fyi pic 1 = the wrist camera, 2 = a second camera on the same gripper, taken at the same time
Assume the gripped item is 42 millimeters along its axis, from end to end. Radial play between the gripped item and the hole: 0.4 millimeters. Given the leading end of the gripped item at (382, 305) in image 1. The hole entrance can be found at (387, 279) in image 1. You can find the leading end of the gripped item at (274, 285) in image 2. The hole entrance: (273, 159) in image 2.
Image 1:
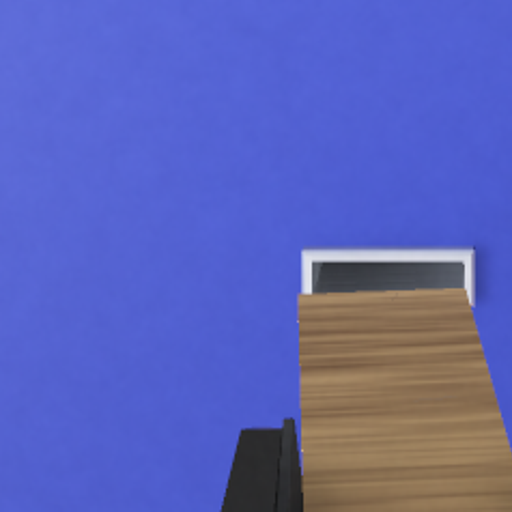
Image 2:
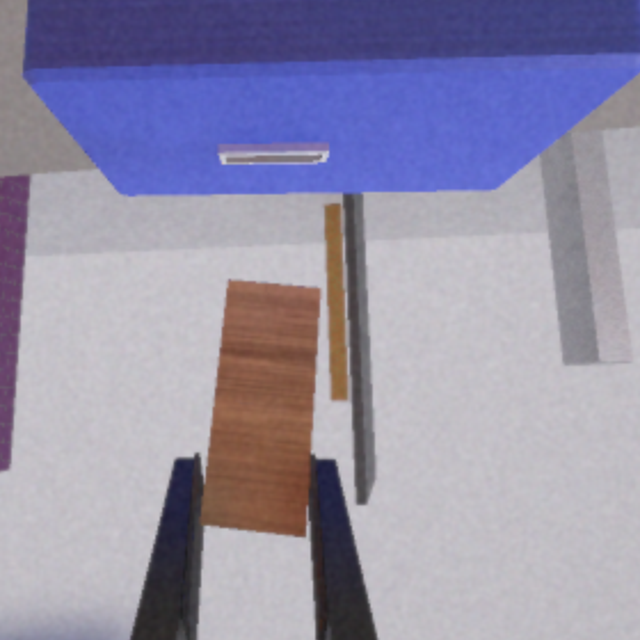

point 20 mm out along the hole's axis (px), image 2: (275, 262)

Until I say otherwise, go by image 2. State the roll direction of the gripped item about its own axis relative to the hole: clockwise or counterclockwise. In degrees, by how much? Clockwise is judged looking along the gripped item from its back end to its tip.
0°
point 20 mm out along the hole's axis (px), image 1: (381, 330)

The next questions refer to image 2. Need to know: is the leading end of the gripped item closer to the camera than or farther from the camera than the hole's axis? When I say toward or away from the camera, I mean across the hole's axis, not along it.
farther

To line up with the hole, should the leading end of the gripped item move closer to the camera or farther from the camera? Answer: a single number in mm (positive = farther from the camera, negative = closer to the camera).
-3.8
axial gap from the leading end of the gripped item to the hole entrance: 23.9 mm
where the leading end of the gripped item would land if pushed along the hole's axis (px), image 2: (272, 164)
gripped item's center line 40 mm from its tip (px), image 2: (253, 515)
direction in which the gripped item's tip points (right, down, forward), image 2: [0.11, -0.92, 0.38]
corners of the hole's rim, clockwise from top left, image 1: (311, 261), (464, 261), (464, 297), (312, 296)

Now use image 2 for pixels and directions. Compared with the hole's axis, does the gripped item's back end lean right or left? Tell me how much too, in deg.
left, 6°

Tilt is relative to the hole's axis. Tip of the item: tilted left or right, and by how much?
Right by 6°

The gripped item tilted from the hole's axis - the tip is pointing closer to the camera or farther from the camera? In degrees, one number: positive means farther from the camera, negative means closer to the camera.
9
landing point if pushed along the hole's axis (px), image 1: (389, 247)
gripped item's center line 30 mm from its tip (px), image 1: (406, 466)
